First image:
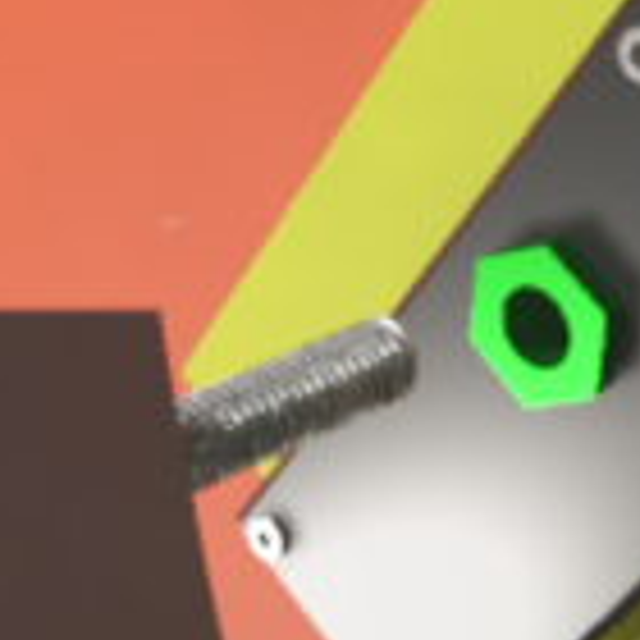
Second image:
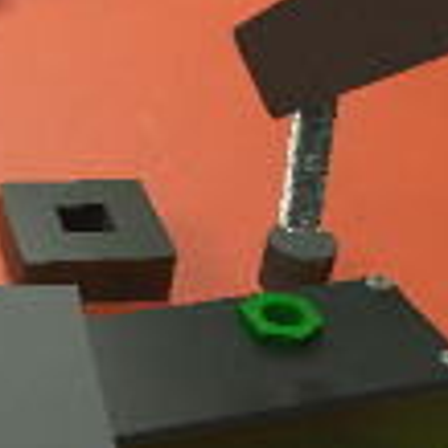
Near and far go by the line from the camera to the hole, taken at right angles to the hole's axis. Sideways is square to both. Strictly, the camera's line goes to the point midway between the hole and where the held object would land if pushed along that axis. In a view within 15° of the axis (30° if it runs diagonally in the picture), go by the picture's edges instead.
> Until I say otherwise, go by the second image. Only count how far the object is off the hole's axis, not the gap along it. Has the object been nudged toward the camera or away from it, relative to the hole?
Away from it
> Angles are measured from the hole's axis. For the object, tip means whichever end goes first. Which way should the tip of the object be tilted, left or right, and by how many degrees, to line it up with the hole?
Left, 5 degrees
